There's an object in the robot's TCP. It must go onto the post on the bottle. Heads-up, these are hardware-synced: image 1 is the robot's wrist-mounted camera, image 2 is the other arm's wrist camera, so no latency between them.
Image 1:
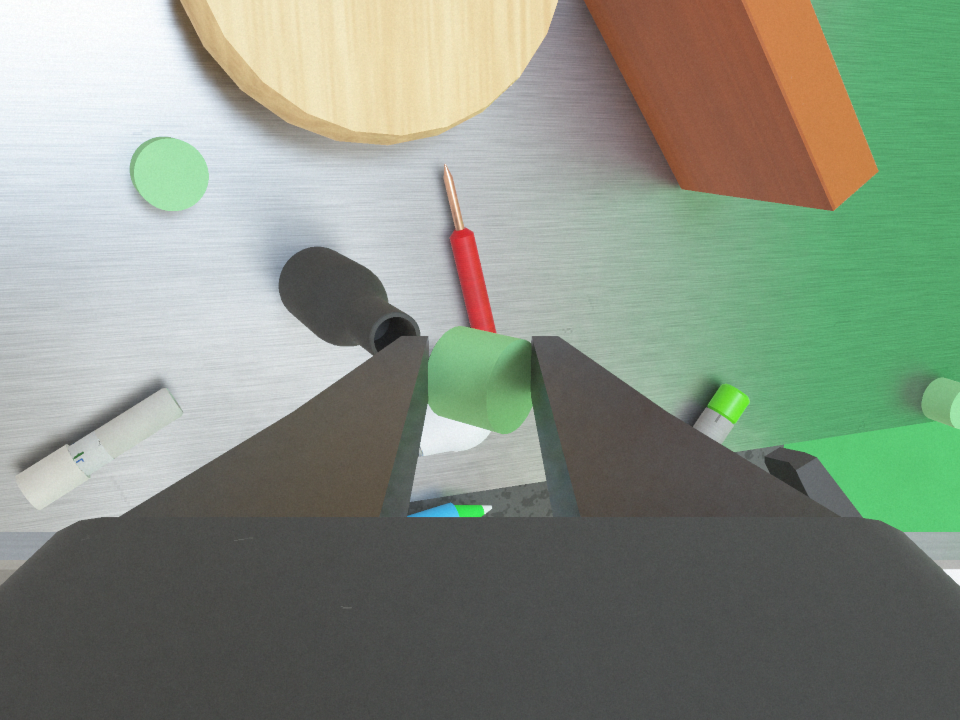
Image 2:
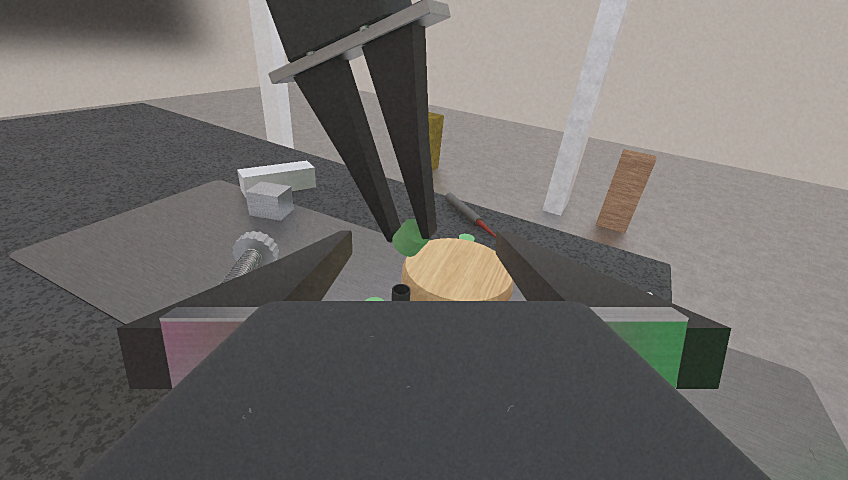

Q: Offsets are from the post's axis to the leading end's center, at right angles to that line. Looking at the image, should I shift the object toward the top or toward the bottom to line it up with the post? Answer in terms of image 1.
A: Shift it toward the bottom of the image.
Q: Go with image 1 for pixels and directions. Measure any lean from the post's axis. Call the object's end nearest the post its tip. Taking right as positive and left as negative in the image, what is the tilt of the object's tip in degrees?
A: -31°
